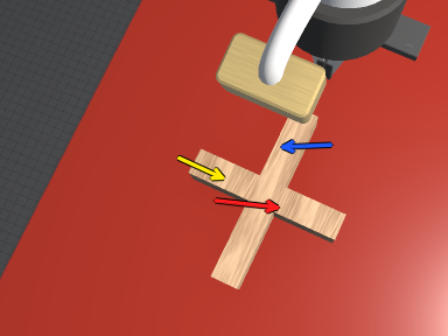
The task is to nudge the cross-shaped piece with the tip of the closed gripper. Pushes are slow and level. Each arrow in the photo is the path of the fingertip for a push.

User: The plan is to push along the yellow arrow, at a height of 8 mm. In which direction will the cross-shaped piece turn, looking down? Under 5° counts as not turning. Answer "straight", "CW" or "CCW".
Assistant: straight
